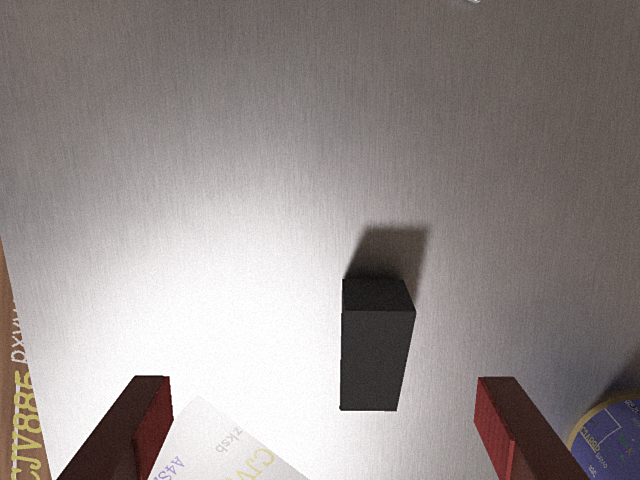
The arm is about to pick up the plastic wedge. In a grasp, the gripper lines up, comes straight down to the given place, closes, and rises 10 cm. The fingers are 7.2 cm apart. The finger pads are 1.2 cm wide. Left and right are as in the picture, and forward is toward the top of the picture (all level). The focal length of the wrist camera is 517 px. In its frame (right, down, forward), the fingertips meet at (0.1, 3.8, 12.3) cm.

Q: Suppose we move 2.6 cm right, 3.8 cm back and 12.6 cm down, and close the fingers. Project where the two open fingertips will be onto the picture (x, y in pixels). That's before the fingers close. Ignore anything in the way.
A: (303, 314) and (449, 314)

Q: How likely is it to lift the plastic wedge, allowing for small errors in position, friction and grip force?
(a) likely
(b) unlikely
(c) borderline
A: a
